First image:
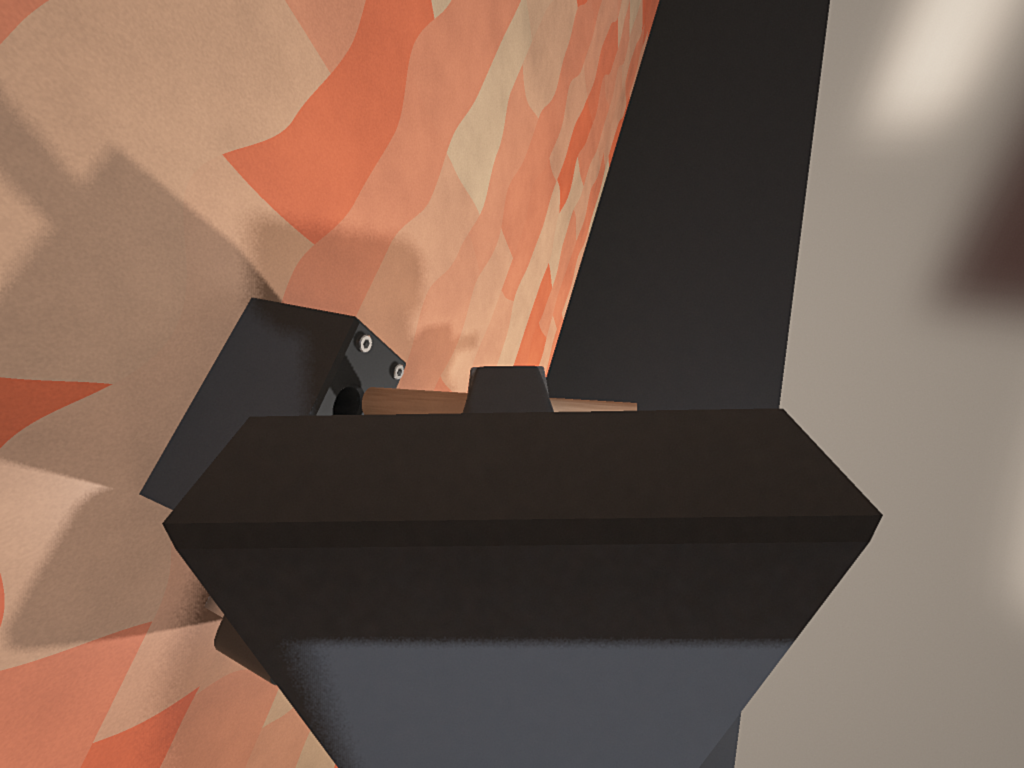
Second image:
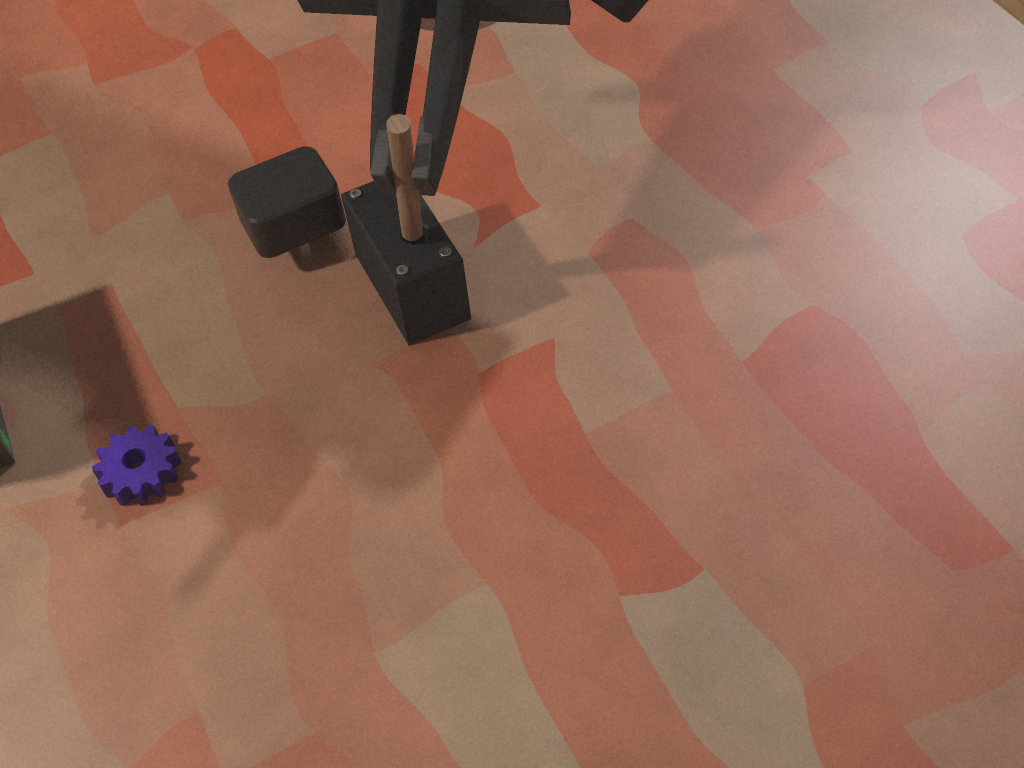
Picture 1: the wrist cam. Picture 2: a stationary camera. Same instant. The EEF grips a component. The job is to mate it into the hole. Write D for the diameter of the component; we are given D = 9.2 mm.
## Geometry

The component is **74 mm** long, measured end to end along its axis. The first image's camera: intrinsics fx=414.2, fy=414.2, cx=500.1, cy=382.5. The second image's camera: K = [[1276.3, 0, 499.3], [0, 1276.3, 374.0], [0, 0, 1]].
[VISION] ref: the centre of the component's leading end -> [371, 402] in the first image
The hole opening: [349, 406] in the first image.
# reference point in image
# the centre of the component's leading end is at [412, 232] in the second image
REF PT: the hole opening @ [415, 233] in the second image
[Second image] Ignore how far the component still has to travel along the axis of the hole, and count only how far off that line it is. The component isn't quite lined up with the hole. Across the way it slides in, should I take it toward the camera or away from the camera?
away

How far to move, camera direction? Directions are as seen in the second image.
3.6 mm away from the camera.
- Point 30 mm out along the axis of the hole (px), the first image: [438, 431]
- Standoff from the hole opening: 4.7 mm

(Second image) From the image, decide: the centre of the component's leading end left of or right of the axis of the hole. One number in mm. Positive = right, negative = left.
-1.3

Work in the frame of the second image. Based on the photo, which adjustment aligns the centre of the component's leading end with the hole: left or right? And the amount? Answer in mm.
Right, 1.3 mm
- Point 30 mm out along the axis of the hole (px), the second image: [406, 184]
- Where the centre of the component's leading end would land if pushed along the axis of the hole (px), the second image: [413, 239]
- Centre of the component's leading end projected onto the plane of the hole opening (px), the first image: [358, 399]
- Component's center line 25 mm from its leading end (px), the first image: [449, 408]

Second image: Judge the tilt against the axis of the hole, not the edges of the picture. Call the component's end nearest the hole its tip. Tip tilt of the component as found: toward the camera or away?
As found, the tip is tilted 10° away from the camera.

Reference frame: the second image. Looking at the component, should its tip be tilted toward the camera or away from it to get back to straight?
toward

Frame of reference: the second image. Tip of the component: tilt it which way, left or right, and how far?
2° to the right

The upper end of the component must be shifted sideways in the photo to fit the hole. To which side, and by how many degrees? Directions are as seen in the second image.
Left, 2°

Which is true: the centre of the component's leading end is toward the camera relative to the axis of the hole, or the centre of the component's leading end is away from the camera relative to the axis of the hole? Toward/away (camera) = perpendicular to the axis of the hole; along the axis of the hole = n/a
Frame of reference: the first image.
Away

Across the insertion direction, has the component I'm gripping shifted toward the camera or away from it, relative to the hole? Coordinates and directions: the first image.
It has shifted away from the camera.

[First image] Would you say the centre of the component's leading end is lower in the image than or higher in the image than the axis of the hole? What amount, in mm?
Higher, 2.7 mm

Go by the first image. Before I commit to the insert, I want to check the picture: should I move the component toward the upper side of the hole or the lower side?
Move it toward the lower side in the picture.
